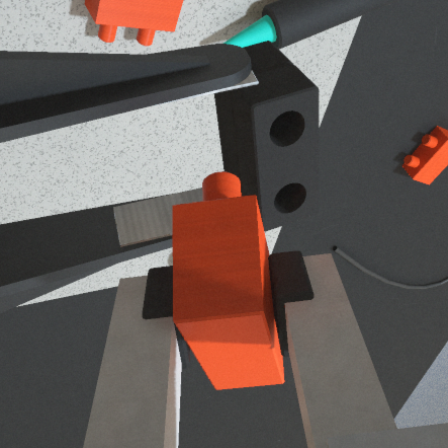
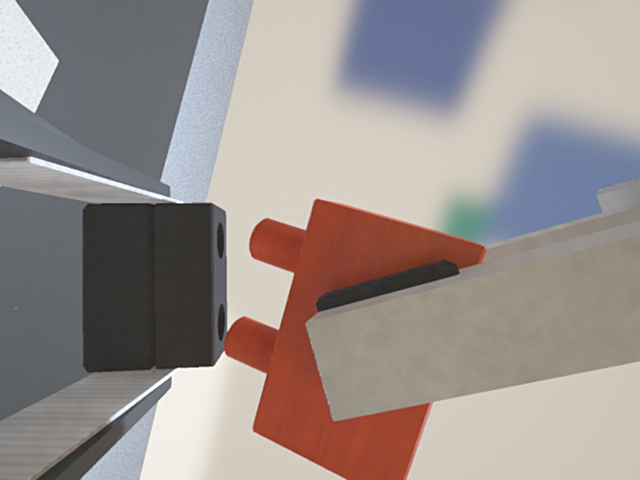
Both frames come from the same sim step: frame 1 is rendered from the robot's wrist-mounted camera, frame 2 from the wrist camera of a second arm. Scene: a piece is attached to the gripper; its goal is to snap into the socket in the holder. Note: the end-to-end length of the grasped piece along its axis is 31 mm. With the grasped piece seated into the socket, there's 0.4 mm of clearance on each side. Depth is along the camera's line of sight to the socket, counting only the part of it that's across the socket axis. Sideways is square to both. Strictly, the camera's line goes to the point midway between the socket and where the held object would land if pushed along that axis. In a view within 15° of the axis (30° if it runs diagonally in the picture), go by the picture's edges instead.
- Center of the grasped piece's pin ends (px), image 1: (229, 206)
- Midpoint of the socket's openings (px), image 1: (288, 165)
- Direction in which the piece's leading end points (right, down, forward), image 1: [-0.05, -0.91, 0.41]
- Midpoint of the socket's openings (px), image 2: (221, 281)
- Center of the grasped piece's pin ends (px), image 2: (246, 287)
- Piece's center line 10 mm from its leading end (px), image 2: (301, 308)
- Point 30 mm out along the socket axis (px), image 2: (362, 277)
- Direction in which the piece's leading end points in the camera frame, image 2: [-0.92, -0.29, 0.27]
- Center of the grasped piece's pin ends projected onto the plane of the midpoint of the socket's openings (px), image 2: (201, 288)
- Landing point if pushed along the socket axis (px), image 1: (216, 186)

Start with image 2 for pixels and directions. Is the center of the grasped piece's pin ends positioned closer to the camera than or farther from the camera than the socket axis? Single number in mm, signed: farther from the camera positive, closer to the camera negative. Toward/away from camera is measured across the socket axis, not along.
-16.1

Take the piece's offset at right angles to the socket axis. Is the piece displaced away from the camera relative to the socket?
No

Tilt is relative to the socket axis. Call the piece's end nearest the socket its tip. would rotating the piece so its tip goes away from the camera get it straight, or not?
no

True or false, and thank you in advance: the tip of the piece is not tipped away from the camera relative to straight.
False

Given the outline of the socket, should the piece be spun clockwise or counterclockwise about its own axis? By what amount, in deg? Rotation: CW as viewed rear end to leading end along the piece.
8° clockwise

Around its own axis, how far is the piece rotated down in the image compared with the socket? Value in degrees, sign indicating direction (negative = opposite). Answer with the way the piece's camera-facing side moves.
8

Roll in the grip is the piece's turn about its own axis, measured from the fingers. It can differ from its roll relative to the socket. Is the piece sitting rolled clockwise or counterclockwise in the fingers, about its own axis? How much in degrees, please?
5° counterclockwise

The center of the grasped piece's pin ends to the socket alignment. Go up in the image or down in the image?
Up

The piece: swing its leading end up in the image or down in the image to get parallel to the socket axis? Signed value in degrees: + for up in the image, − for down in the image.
-20

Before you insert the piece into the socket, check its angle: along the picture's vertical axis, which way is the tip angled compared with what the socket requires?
Up
